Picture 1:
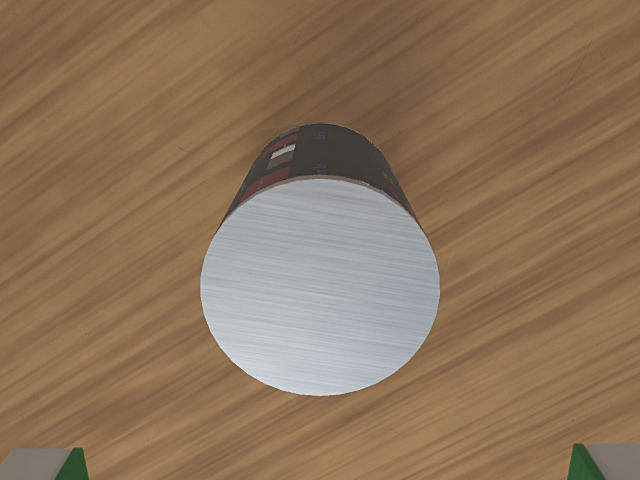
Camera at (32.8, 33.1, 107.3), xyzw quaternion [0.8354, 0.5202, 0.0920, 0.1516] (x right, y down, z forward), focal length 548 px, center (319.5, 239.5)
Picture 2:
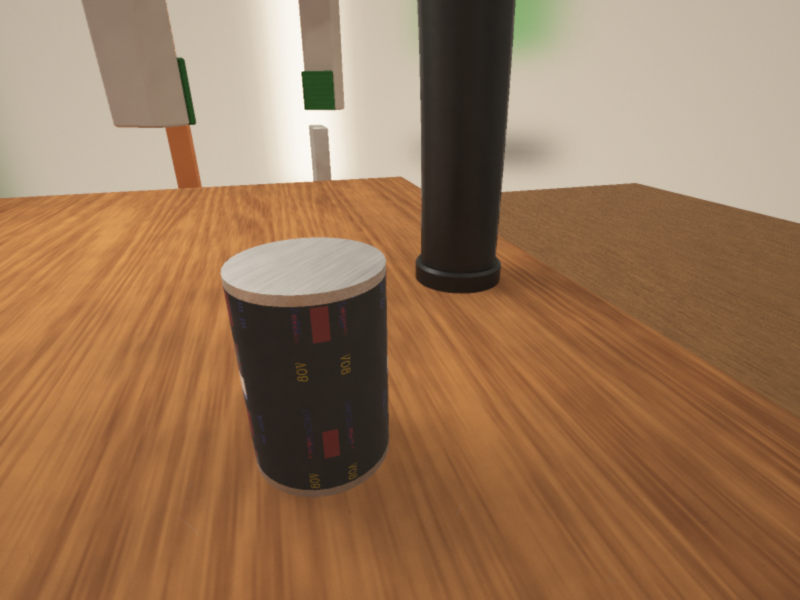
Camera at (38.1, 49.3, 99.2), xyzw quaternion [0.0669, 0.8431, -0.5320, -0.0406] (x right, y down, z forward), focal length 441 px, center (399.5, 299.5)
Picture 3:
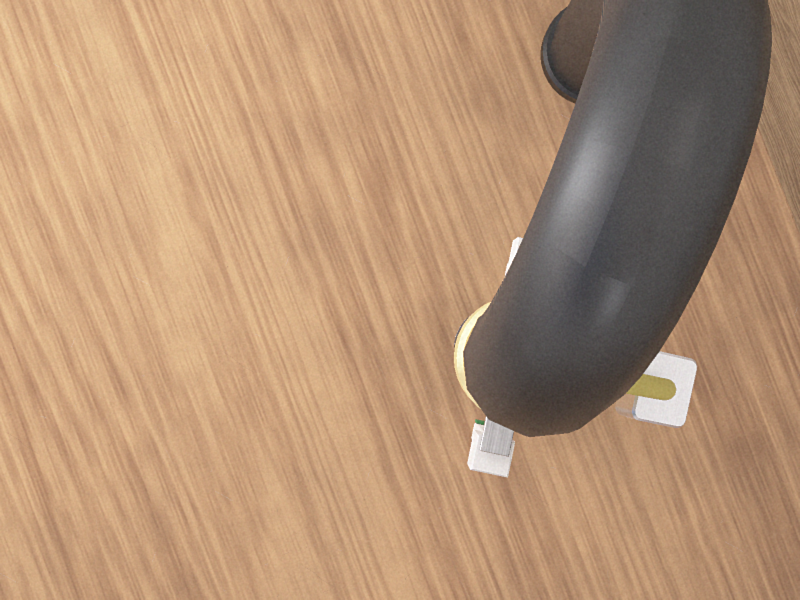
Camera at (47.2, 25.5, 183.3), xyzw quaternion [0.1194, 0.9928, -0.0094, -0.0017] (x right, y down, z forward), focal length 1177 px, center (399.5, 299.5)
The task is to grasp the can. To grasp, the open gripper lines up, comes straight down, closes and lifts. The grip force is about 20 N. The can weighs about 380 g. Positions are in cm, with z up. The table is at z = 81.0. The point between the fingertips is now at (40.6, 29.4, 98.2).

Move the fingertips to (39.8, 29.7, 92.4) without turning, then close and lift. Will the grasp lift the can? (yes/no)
no
